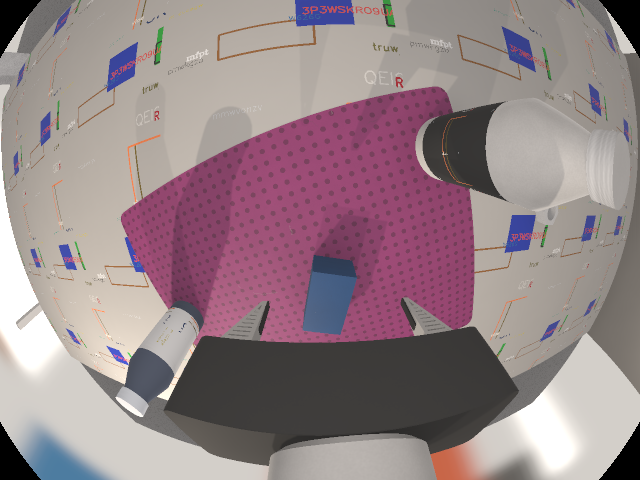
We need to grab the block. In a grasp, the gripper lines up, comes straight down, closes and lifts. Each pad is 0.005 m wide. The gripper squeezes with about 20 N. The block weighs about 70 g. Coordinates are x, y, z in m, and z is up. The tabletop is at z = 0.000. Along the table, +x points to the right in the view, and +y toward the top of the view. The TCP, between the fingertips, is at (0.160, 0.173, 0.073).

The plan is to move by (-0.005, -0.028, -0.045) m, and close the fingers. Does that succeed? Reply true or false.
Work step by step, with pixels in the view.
Open fingertips: (276, 298) and (375, 297)
Their height above the table: 0.028 m
Way in: clear.
The fingers overlap it by 0.004 m from their tips.
Width at the pads: 0.037 m
Once gripped, the pads press on it about 10° from head-on.
Weight: about 70 g
Center of mass: (327, 296), 0.005 m horizontally from the middle of where it's gripped
The pads can hold that.
Answer: true

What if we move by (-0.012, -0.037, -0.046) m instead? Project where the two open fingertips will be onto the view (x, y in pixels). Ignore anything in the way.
(270, 305) and (366, 304)

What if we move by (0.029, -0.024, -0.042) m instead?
(315, 297) and (412, 293)

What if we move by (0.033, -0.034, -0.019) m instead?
(319, 324) and (422, 317)

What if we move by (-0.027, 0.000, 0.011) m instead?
(226, 311) and (364, 313)
